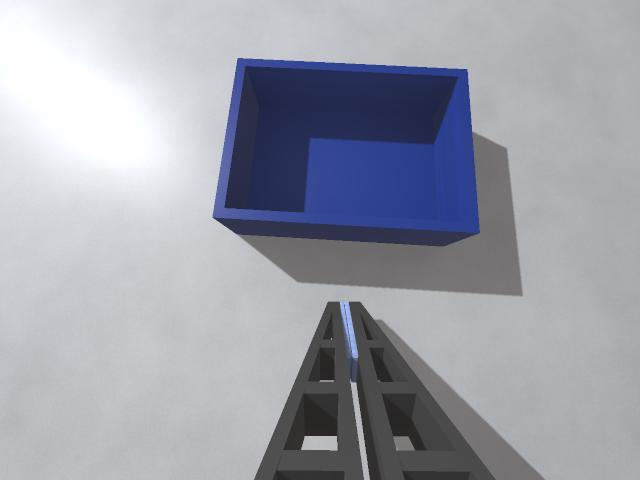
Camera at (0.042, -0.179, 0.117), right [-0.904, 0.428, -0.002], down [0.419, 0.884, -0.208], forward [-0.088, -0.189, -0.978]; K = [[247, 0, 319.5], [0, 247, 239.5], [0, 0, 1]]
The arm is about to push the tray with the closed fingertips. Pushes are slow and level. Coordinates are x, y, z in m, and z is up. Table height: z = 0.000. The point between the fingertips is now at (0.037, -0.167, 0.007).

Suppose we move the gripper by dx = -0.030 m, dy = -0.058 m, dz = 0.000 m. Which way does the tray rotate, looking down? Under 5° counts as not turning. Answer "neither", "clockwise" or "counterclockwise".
neither

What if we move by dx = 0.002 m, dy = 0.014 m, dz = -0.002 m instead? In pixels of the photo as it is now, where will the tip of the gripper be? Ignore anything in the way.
(354, 343)

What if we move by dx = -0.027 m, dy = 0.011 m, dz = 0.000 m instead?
(410, 309)
